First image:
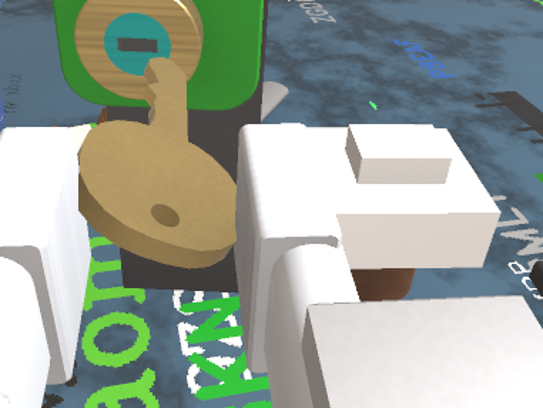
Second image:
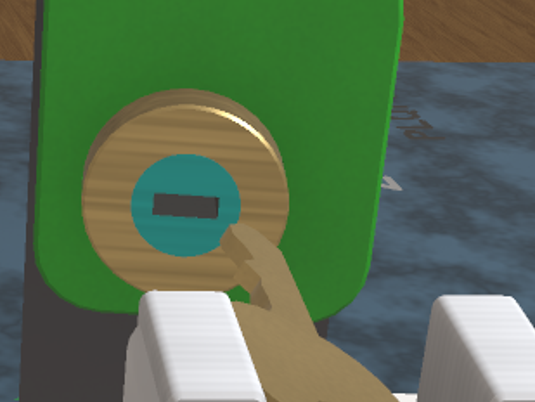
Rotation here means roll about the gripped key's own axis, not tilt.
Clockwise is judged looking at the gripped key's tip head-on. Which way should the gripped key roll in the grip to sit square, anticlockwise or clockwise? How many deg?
clockwise, 27°
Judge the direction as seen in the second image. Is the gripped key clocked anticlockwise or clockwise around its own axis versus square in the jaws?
clockwise
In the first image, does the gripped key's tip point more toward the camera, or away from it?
away
